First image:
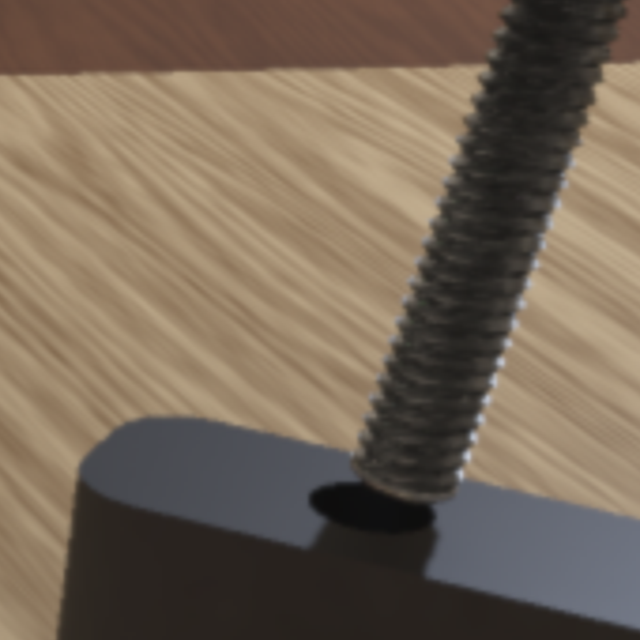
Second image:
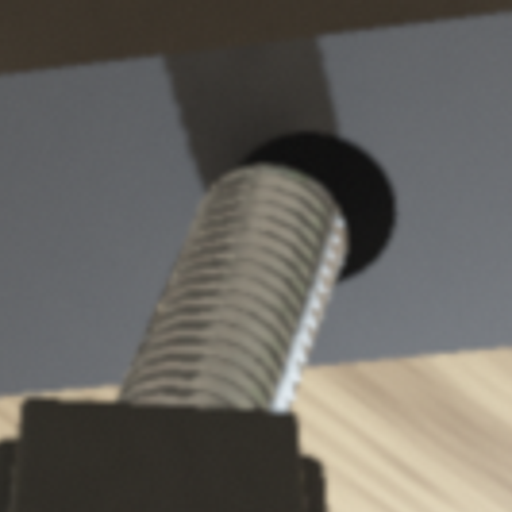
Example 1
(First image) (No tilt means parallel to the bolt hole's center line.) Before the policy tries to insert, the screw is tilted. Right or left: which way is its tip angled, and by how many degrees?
Left, 8 degrees
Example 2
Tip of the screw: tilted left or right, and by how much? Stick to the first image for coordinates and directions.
Left by 8°
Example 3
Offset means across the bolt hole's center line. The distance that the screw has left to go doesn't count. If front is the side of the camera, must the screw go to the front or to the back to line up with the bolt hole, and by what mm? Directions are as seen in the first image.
To the back, 0.9 mm.
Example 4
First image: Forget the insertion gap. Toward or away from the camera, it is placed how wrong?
Too much toward the camera
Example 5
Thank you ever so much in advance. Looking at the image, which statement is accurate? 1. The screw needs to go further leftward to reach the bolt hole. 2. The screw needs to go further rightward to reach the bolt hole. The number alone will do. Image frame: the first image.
1
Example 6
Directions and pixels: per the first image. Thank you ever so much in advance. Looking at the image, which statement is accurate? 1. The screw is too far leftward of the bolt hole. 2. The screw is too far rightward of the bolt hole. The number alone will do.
2
